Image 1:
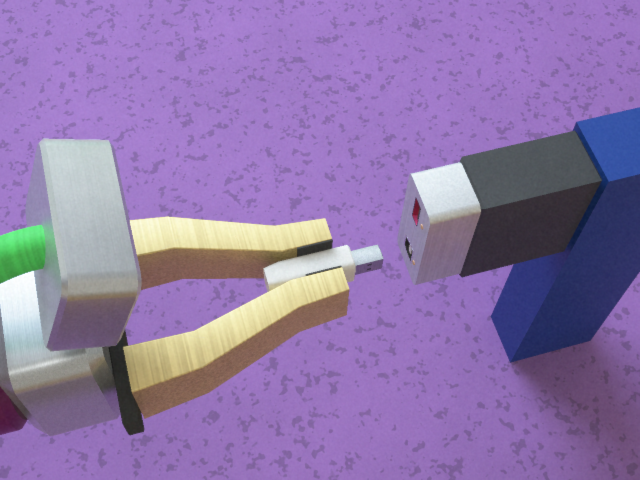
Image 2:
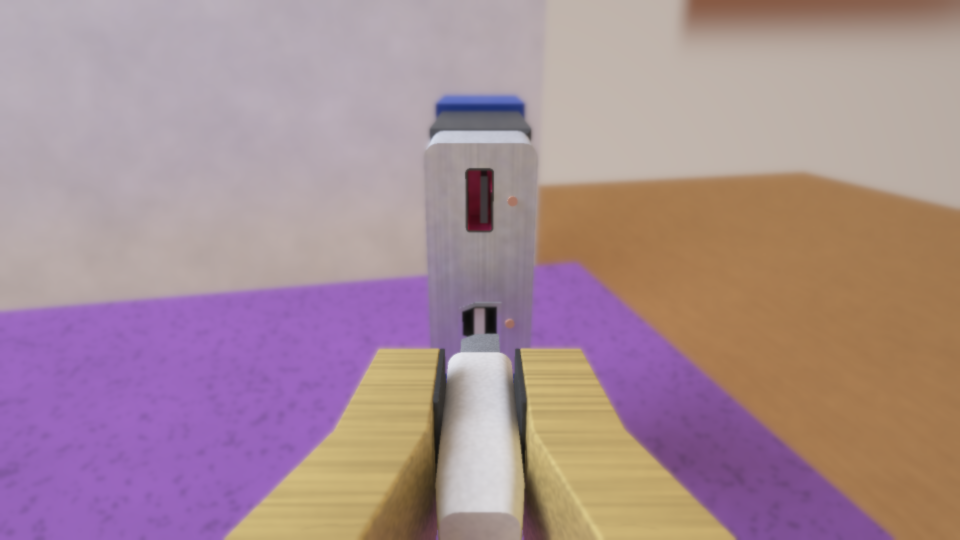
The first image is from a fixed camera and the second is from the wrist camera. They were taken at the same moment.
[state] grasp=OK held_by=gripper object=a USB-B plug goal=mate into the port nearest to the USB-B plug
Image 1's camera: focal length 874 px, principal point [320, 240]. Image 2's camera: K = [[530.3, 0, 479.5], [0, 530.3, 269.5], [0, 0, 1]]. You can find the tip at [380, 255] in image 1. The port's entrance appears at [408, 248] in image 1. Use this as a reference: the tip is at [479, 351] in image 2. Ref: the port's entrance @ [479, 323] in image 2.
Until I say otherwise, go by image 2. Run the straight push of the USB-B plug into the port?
Yes. It's lined up and straight, so slide it straight in.
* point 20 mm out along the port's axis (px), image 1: [360, 260]
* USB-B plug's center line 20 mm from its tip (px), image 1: [331, 267]
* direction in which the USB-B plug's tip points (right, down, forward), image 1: [0.96, -0.23, 0.15]
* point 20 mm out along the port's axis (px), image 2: [479, 373]
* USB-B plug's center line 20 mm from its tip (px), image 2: [479, 413]
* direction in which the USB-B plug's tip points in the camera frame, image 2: [0.00, -0.36, 0.93]
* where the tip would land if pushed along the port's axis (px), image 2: [479, 323]
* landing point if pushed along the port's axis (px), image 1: [408, 248]
